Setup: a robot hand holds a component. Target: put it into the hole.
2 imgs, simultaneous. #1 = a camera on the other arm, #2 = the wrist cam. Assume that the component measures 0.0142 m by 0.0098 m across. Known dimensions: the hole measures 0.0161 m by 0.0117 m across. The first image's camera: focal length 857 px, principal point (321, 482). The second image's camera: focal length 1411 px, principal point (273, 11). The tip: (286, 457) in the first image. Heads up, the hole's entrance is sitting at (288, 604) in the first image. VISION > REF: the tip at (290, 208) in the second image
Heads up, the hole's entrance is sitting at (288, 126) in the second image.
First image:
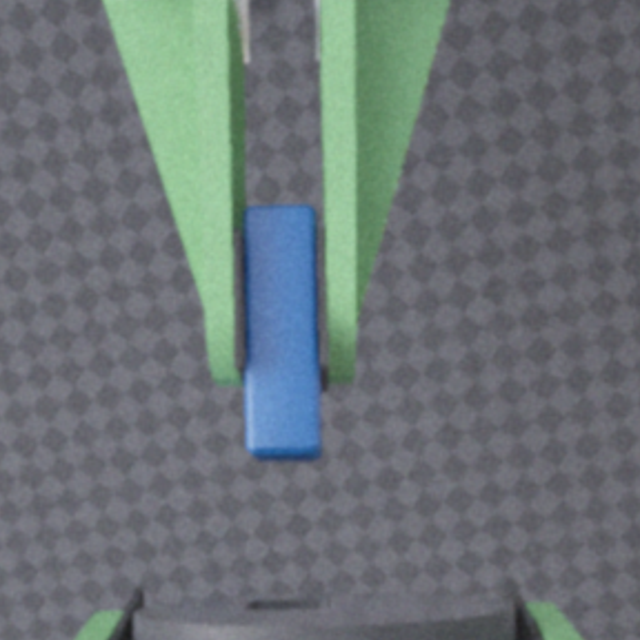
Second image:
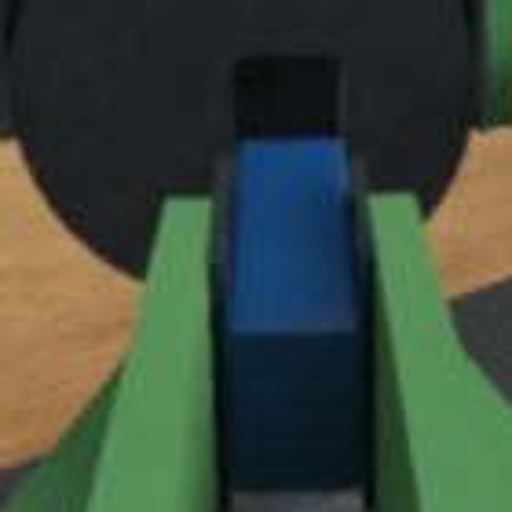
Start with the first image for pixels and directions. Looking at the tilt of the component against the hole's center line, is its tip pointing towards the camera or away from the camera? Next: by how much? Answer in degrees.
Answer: 0.0°
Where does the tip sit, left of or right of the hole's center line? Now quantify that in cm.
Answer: 0.0 cm
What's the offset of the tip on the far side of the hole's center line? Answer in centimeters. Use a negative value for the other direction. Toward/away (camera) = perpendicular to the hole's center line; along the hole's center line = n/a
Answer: 0.0
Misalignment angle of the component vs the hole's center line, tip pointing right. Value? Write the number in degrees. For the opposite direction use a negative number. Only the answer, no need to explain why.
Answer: 0.0
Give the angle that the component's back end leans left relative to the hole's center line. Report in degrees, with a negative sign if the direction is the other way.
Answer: 0.0
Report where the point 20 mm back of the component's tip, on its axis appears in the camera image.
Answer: (283, 314)
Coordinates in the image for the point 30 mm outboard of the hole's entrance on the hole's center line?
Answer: (284, 386)
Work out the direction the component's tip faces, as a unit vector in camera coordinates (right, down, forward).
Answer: [0.02, 1.00, -0.06]
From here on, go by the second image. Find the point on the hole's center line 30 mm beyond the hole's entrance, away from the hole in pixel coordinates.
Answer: (291, 258)
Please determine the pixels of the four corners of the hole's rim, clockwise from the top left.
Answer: (231, 55), (343, 53), (344, 194), (235, 196)
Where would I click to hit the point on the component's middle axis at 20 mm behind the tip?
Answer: (292, 317)
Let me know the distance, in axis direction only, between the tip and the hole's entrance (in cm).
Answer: 2.0 cm
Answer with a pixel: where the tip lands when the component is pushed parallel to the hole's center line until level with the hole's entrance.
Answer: (288, 126)
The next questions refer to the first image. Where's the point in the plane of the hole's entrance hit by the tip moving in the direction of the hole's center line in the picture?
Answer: (288, 604)
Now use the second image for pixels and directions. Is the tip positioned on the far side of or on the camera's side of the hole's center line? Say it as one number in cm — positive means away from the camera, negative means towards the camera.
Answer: 0.0
